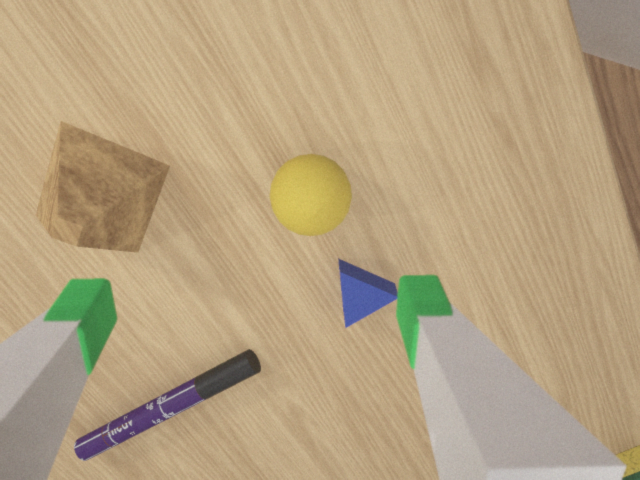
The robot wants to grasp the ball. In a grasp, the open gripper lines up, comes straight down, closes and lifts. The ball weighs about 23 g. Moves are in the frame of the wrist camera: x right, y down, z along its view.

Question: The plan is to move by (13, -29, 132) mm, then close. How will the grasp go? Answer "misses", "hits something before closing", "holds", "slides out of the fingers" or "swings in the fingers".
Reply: slides out of the fingers
